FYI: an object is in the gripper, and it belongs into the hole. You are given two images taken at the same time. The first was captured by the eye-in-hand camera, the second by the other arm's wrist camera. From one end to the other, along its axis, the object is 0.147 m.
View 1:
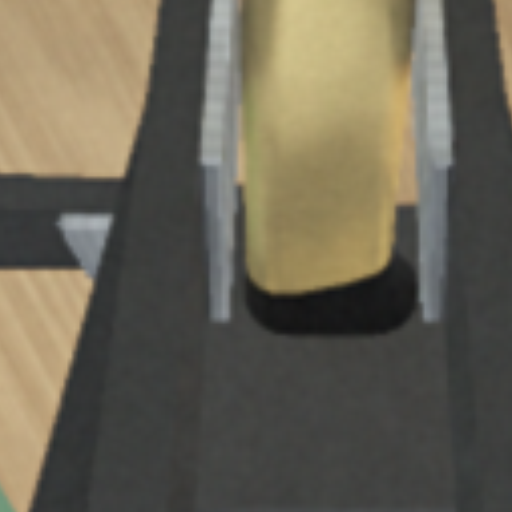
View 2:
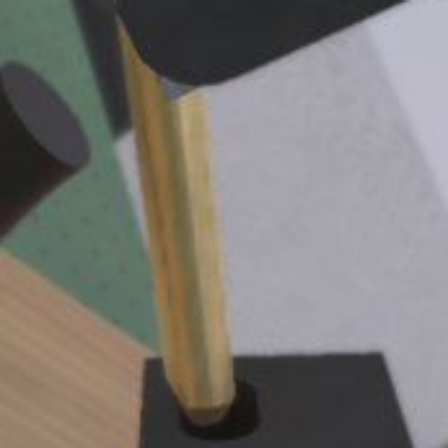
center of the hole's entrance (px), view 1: (331, 290)
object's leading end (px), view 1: (318, 270)
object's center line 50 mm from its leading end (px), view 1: (327, 37)
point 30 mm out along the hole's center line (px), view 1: (332, 183)
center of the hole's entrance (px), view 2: (218, 408)
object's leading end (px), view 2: (202, 410)
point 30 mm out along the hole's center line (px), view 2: (212, 193)
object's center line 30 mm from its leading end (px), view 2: (176, 193)
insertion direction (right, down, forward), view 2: [0.01, 0.85, 0.53]
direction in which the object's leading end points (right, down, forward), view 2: [0.08, 0.85, 0.52]
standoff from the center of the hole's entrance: 0.4 mm
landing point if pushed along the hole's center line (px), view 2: (202, 413)
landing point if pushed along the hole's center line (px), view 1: (318, 271)
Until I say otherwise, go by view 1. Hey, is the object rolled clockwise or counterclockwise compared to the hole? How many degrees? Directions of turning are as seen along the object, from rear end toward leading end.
counterclockwise, 12.9°
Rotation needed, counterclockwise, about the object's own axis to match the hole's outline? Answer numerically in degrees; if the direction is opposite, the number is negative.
-12.9
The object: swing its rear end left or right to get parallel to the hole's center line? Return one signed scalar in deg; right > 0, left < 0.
-1.1
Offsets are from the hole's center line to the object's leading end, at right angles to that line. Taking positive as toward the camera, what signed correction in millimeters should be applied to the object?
+2.3 mm
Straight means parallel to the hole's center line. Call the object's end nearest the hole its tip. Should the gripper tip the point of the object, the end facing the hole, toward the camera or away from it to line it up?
Away from it
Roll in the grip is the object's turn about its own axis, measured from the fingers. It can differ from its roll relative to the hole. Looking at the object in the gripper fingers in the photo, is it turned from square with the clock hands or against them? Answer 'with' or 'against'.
against
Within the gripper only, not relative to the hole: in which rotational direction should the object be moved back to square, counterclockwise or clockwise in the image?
Clockwise
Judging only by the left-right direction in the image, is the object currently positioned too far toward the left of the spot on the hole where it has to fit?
Yes
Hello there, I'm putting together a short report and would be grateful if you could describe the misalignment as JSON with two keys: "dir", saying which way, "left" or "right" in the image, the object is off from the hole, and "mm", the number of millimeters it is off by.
{"dir": "left", "mm": 1.5}
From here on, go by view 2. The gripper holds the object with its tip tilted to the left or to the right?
The tip is tilted to the right.
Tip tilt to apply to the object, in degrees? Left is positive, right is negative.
+4.1°
